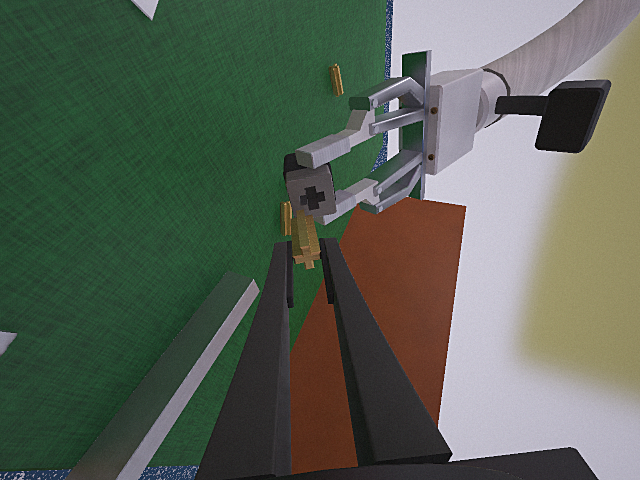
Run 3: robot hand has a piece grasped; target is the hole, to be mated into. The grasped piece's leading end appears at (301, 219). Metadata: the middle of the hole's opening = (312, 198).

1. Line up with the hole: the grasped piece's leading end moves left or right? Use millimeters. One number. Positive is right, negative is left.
6.9

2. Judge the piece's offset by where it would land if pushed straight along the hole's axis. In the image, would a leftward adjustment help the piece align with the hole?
No

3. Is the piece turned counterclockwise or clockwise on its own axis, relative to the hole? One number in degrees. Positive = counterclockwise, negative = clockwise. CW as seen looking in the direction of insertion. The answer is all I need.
-1

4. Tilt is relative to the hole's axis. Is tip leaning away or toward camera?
away

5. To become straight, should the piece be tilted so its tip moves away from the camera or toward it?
It should be tilted so its tip moves toward the camera.

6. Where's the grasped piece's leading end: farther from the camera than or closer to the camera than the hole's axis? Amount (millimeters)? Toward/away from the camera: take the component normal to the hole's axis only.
farther, 9.7 mm

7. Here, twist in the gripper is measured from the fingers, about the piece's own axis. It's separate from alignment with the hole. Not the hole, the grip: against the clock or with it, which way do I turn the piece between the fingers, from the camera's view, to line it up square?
with

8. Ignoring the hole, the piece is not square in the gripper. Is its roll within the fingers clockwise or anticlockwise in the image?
Anticlockwise

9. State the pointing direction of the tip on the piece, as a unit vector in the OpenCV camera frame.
[-0.11, -0.50, 0.86]

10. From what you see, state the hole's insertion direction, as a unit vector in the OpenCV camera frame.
[-0.08, -0.54, 0.83]

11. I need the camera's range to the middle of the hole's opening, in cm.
15.3 cm

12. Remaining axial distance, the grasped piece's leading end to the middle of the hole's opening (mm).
4.9 mm

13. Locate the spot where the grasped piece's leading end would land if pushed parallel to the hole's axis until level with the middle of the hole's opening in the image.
(301, 214)

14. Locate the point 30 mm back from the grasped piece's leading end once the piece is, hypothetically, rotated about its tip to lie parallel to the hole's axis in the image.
(304, 251)

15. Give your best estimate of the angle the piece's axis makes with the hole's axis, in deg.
4°
